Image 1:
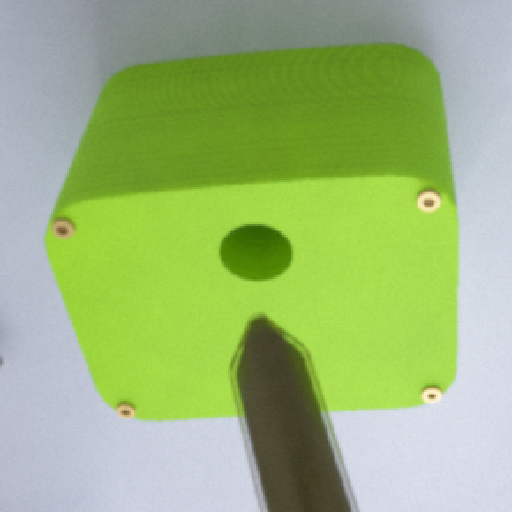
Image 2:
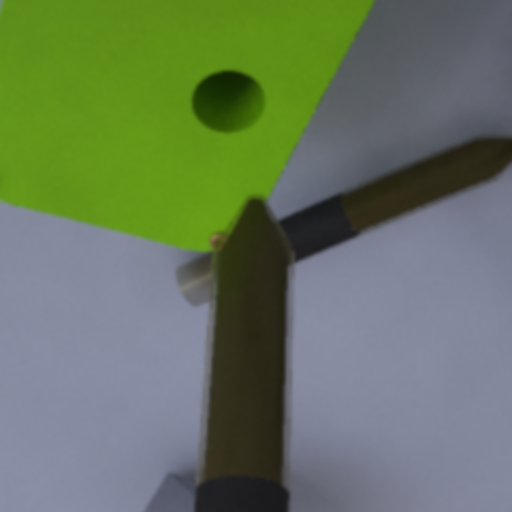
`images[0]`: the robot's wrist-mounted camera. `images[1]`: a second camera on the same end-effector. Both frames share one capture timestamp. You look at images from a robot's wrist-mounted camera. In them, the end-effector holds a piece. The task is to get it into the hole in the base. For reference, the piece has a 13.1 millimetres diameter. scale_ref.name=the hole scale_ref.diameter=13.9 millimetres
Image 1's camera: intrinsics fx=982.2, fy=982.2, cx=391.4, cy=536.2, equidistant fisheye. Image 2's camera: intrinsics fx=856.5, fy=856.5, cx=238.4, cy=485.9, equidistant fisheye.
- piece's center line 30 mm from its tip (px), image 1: [292, 451]
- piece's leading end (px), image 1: [257, 320]
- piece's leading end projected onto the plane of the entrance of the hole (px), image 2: [251, 124]
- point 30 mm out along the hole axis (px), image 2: [230, 192]
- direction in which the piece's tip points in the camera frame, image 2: [0.05, -0.93, 0.37]
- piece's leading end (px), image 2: [256, 199]
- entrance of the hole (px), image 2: [228, 102]
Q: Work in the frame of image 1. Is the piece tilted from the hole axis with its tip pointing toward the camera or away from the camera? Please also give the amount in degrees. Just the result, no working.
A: away, 5°
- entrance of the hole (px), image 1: [256, 253]
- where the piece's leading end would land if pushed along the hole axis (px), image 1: [268, 227]
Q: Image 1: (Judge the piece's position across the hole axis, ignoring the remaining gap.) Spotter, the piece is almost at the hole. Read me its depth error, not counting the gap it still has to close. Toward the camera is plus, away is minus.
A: +6 mm
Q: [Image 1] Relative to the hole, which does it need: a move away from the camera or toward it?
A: away
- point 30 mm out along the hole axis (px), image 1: [242, 366]
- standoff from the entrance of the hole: 25 mm
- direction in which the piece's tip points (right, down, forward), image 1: [-0.26, -0.77, 0.58]
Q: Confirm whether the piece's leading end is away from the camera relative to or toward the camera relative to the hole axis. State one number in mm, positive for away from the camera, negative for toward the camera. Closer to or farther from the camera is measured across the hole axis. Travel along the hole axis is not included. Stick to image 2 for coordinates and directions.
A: +5
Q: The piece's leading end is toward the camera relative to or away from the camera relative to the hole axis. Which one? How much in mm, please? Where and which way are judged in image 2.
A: away, 5 mm
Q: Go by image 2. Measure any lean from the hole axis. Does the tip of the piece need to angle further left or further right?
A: Further left
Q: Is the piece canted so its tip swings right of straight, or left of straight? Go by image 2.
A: Right
